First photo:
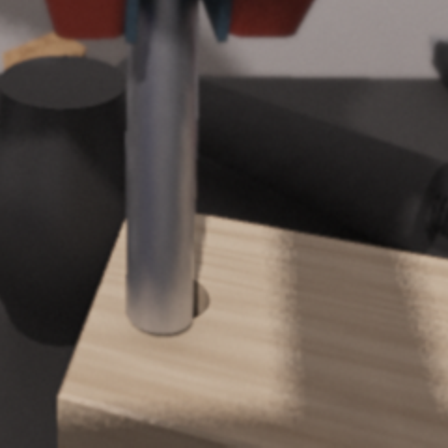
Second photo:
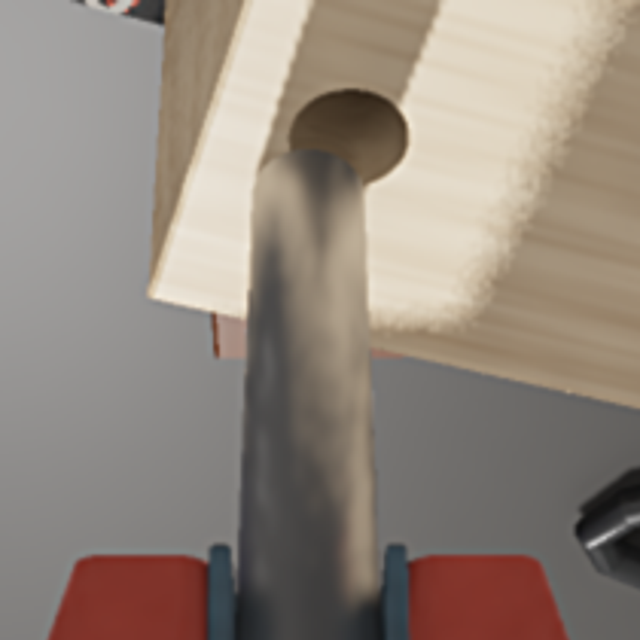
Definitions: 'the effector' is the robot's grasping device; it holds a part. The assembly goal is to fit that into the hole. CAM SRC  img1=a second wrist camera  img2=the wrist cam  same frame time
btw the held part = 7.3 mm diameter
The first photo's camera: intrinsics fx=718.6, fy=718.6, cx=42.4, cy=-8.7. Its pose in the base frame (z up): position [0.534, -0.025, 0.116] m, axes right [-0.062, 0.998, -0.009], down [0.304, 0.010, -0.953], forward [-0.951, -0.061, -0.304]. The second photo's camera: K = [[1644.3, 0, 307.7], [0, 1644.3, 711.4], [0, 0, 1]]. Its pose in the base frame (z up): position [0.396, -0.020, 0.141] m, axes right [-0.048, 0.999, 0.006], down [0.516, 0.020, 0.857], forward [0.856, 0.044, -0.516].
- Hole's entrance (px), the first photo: (176, 295)
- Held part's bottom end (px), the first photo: (158, 312)
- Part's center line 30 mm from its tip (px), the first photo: (162, 46)
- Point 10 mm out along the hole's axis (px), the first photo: (180, 221)
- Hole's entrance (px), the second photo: (349, 139)
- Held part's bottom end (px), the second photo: (308, 200)
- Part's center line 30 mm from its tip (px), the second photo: (308, 529)
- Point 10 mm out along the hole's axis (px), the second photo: (352, 254)
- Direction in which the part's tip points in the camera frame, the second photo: [0.00, -0.77, 0.63]
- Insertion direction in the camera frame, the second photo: [-0.01, -0.86, 0.52]
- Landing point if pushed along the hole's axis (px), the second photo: (308, 188)
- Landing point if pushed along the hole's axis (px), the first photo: (158, 320)
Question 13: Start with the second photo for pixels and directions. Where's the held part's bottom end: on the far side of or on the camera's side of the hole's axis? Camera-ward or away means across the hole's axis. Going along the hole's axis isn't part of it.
Far side
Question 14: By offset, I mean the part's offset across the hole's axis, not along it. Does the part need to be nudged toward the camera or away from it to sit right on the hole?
Toward it
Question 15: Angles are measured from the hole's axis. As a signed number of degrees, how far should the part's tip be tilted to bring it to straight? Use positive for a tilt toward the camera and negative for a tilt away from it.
+8°
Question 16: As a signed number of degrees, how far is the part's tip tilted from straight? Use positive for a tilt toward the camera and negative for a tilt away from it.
-8°
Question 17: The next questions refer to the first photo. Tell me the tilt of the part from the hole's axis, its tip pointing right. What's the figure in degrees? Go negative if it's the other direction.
2
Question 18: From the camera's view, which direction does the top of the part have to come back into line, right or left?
Right
